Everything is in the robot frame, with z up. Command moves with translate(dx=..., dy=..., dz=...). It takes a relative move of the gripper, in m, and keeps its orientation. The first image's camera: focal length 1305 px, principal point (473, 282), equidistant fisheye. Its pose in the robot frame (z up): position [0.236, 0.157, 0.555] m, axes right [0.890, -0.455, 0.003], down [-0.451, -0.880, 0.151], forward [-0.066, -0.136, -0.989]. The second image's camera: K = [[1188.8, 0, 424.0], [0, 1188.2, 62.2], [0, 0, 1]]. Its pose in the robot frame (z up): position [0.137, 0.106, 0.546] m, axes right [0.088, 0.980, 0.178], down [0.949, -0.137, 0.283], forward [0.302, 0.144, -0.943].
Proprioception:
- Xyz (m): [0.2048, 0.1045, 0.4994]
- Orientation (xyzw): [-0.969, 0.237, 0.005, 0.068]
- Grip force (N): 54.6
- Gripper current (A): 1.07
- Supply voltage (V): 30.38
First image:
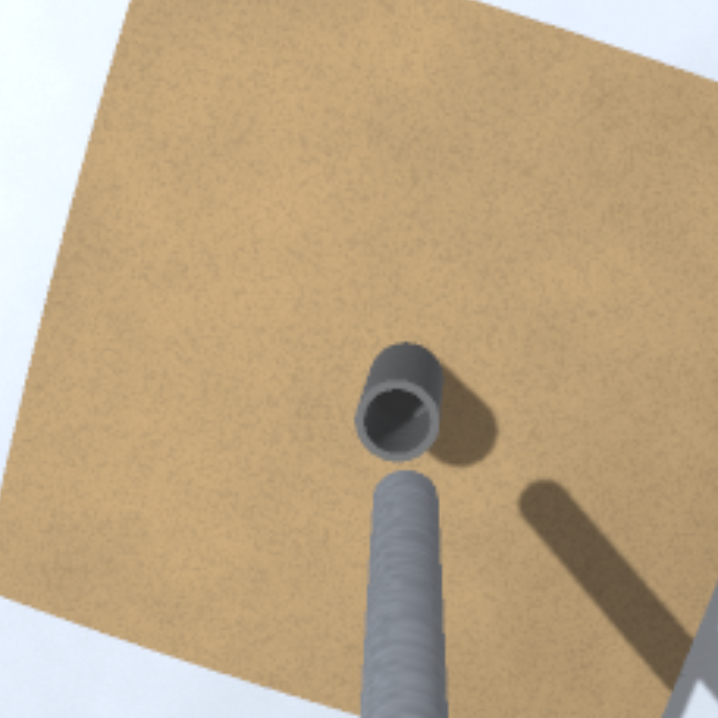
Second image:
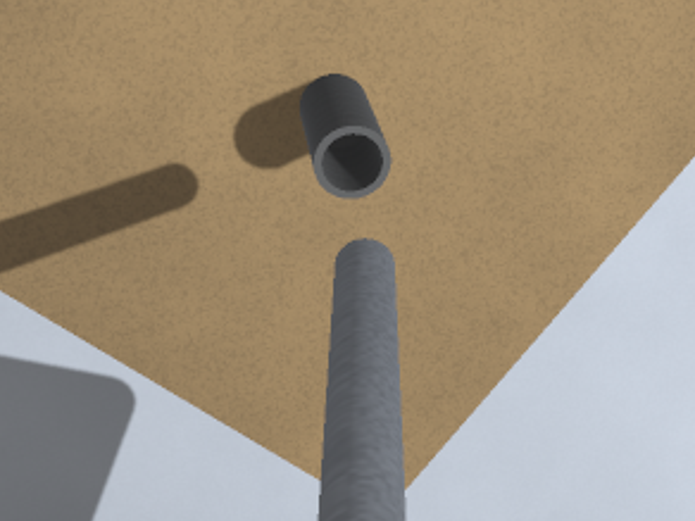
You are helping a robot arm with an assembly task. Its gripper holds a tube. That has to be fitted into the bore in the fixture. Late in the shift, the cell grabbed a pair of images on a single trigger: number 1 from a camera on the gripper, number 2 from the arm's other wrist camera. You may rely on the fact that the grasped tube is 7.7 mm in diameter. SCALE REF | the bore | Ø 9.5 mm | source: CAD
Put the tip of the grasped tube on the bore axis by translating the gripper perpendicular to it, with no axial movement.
translate(dx=-0.0018, dy=0.0024, dz=0.0000)
